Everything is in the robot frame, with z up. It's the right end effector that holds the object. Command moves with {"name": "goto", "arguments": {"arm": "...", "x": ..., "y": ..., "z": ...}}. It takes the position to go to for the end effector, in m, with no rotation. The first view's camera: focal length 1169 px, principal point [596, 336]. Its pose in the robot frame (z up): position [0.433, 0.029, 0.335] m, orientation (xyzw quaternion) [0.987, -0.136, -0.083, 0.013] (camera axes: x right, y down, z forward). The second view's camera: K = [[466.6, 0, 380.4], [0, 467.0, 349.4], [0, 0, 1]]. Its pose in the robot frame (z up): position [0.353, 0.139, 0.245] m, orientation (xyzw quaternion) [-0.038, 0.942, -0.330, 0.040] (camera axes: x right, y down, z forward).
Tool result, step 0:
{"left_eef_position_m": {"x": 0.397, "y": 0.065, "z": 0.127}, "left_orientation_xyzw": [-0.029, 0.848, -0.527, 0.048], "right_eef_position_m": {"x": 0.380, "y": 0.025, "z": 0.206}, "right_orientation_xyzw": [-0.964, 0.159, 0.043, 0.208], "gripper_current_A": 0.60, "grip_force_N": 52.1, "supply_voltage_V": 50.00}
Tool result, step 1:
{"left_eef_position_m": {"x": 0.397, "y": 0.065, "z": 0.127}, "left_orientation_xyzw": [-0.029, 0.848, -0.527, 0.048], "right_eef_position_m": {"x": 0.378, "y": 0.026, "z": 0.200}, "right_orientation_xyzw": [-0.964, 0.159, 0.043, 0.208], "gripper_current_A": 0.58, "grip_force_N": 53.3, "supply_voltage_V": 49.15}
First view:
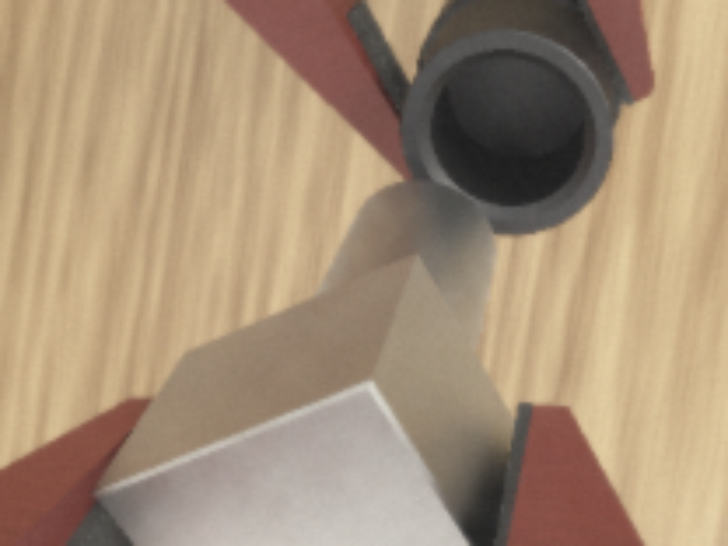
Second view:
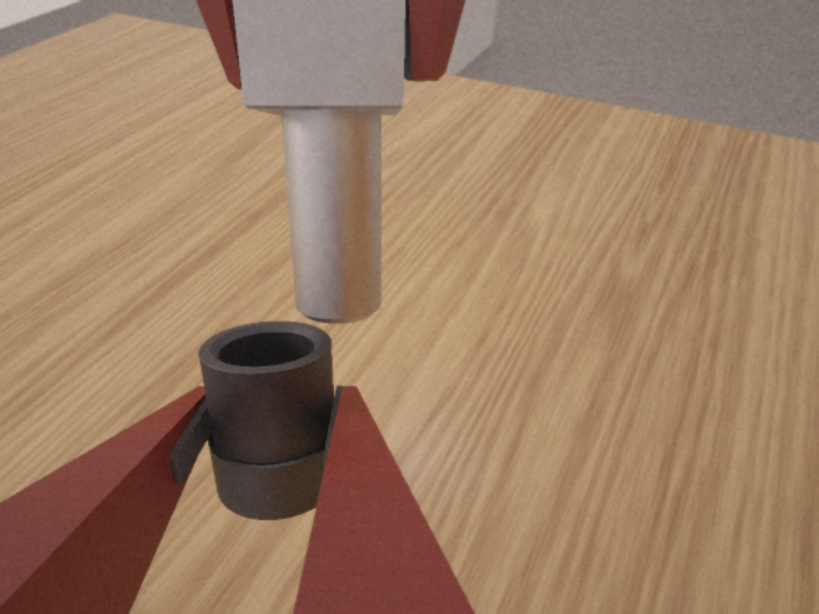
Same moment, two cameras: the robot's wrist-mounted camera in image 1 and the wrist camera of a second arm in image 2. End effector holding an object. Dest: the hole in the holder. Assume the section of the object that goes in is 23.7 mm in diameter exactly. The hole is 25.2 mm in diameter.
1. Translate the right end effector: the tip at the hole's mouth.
{"name": "goto", "arguments": {"arm": "right", "x": 0.396, "y": 0.038, "z": 0.200}}

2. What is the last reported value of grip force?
53.3 N
